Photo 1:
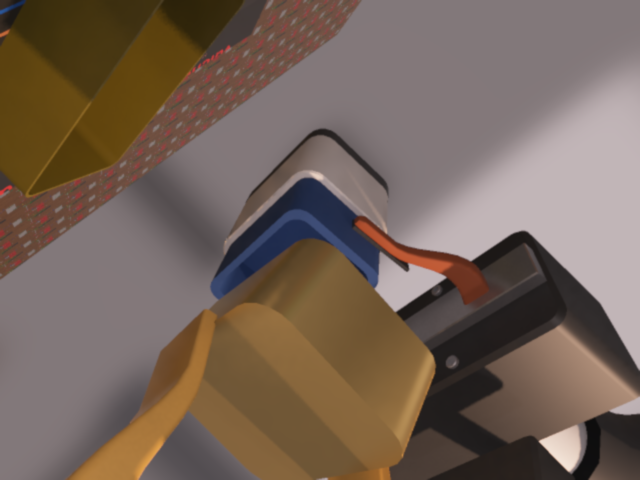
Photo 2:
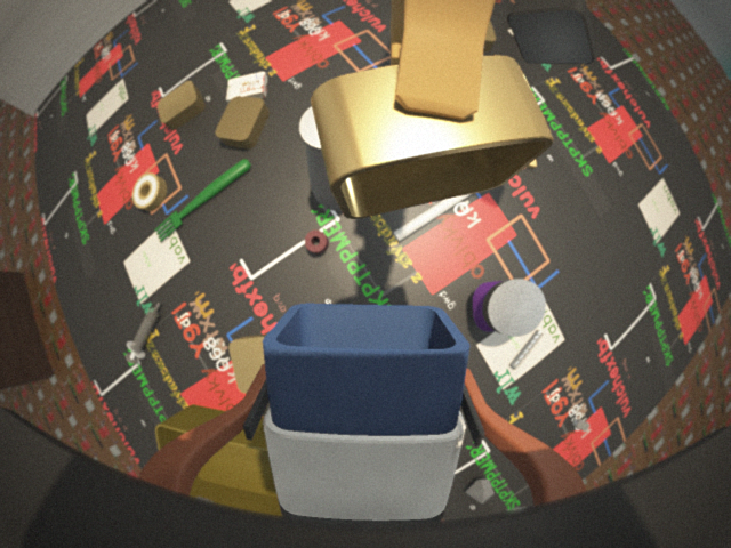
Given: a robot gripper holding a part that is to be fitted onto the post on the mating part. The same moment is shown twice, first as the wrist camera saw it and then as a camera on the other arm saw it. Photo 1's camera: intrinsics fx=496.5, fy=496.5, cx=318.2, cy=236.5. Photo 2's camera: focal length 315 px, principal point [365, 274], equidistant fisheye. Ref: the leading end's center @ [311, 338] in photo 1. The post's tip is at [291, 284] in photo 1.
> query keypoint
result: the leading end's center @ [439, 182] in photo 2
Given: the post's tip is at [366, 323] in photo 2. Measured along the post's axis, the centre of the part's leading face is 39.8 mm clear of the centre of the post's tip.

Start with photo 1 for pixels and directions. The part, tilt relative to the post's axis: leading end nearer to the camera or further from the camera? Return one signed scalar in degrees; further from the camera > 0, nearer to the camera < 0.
-7
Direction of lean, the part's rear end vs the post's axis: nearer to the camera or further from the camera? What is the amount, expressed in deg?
7° further
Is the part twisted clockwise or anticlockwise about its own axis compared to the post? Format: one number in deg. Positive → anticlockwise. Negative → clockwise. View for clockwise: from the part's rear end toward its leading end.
0
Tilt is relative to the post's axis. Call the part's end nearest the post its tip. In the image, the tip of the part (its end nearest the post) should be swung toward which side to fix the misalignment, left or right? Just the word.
left
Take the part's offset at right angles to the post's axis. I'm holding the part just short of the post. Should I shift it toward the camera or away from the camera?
I should shift it away from the camera.
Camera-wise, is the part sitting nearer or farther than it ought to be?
nearer
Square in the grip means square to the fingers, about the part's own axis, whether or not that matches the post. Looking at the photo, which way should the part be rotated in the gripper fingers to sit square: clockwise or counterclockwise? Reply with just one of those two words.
clockwise
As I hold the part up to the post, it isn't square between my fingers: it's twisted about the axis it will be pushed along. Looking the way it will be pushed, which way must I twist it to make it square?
Clockwise
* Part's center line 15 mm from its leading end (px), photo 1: [283, 380]
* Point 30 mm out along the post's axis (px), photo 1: [274, 346]
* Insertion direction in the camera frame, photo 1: [0.13, -0.53, 0.84]
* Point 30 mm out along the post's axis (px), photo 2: [368, 215]
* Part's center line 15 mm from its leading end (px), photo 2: [424, 134]
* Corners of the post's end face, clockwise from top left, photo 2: [294, 302], [440, 305], [476, 352], [255, 347]
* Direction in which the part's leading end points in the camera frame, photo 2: [0.24, 0.97, -0.04]
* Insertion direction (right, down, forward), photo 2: [-0.02, 0.98, 0.17]
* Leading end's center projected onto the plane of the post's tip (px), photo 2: [433, 324]
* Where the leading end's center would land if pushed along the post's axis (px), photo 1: [328, 253]
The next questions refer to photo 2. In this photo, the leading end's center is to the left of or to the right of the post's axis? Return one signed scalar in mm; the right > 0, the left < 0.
19
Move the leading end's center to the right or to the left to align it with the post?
Left
